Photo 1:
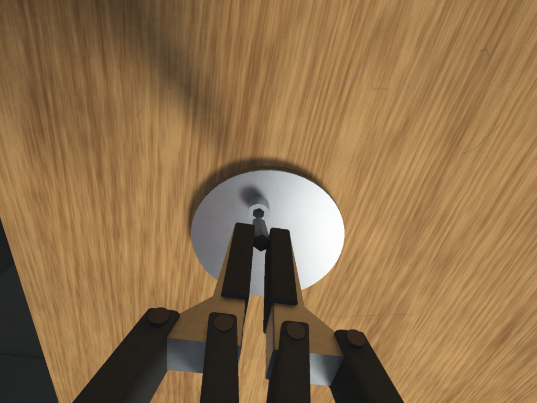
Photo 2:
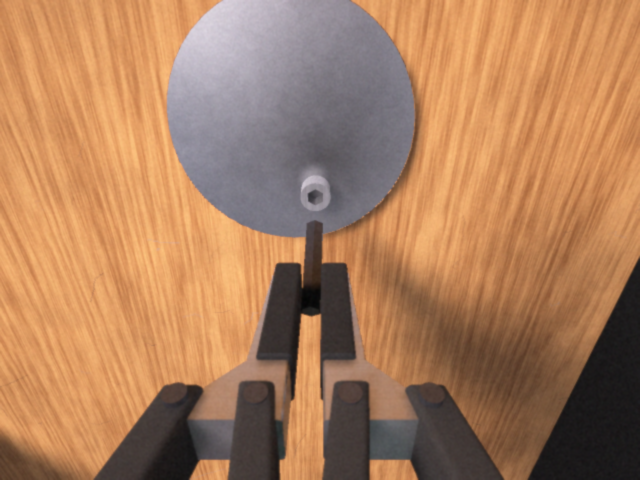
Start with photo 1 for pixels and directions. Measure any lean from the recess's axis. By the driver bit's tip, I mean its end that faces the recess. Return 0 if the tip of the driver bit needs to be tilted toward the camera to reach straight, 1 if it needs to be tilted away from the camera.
0
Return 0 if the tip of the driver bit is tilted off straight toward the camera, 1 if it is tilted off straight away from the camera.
1
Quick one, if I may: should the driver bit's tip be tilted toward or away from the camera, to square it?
Toward
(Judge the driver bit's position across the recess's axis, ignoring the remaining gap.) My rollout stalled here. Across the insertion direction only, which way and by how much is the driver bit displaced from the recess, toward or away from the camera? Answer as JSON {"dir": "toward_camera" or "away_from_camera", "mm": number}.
{"dir": "toward_camera", "mm": 4}
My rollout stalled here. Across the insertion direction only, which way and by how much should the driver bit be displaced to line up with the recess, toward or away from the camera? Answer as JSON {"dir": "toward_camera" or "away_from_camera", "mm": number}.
{"dir": "away_from_camera", "mm": 4}
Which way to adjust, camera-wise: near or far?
Far.
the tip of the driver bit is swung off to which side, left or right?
left
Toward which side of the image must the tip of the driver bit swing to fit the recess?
Right
